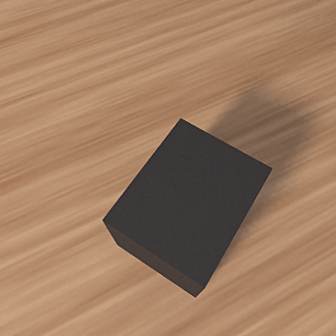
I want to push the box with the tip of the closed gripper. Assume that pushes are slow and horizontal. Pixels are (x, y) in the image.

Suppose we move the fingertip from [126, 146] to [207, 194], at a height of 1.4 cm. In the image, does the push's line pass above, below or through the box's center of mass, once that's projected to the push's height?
Above it

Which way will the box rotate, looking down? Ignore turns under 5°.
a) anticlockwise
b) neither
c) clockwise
c
